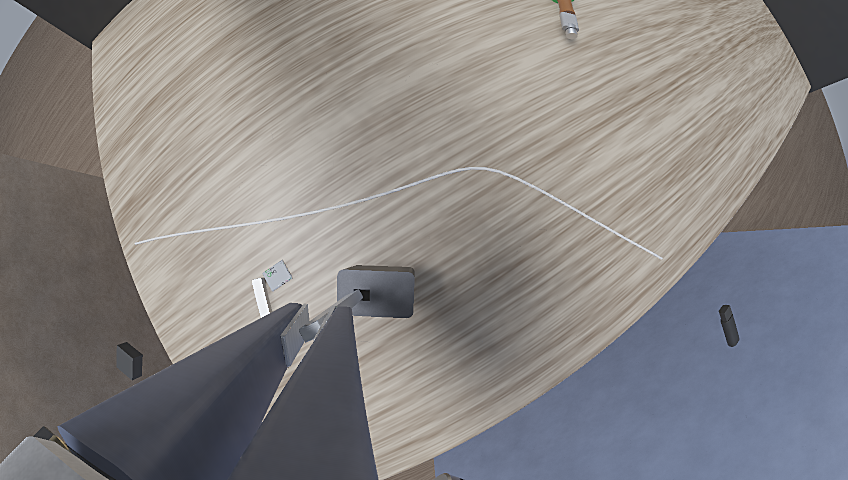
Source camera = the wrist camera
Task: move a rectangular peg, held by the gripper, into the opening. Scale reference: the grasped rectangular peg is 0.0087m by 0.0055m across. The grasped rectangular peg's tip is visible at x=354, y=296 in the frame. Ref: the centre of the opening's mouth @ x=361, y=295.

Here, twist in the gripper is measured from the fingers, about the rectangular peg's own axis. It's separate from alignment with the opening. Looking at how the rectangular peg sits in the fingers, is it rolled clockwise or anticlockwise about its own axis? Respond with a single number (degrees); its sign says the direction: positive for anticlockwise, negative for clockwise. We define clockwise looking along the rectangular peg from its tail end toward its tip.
29
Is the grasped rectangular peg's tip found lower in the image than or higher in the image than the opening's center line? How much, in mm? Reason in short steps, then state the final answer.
Tip at x=354, y=296, opening at x=361, y=295
Gap along the axis ≈ 5.5 mm
Pushed straight in, it lands at x=356, y=295
Its miss has a component of 0.2 px toward the bottom of the picture
Scale that way ≈ 1.69 px/mm
Offset = 0.2 / 1.69 = 0.1 mm
Answer: Lower, 0.1 mm
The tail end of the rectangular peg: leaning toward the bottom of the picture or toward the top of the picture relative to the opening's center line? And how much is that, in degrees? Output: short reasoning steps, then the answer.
Tip at x=354, y=296
50 mm back along its center line: x=330, y=316
If it were straight, that would be at x=332, y=314
The difference has a component of 2.0 px toward the bottom of the picture
At about 2.32 px/mm, that's 2.0 / 2.32 = 0.9 mm
Its tail end leans asin(0.9 / 50) = 1° that way, so its tip points toward the top of the picture
Answer: Down, 1°
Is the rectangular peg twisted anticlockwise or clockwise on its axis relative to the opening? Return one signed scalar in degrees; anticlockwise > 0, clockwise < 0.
29
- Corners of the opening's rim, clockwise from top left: x=354, y=289, x=369, y=290, x=369, y=300, x=354, y=299
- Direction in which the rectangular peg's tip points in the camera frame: [0.00, 0.00, 1.00]
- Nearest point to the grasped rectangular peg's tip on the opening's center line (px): x=360, y=296
